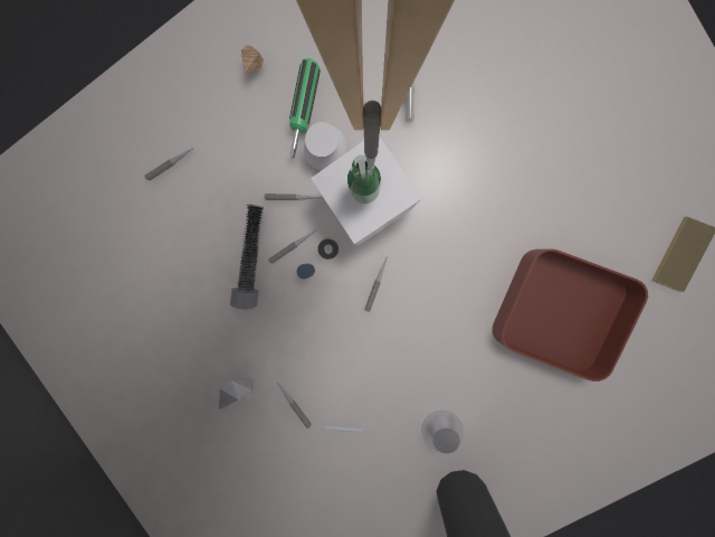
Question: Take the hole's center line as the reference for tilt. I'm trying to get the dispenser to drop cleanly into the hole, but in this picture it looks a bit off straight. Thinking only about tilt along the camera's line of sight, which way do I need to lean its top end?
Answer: Toward the camera

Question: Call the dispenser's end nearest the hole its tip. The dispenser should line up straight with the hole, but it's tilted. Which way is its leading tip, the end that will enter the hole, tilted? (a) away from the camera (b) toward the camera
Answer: b

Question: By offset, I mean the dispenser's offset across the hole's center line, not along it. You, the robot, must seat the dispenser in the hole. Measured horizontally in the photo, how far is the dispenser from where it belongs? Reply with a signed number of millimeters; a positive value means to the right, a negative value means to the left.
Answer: +5.3 mm

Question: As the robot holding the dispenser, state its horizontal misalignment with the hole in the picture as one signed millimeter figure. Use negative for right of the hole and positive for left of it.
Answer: -5.3 mm

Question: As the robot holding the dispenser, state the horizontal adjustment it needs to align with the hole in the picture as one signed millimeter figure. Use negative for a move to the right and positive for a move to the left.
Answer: +5.3 mm

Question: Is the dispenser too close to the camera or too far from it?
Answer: Too close

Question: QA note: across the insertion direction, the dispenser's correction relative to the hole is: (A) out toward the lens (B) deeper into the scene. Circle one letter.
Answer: B

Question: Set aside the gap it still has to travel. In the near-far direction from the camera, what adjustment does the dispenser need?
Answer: Move it farther from the camera.

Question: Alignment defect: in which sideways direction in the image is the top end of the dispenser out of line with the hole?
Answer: Right

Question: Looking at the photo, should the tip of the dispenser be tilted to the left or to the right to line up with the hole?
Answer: To the right.

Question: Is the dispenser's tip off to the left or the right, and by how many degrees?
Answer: The left, 2°
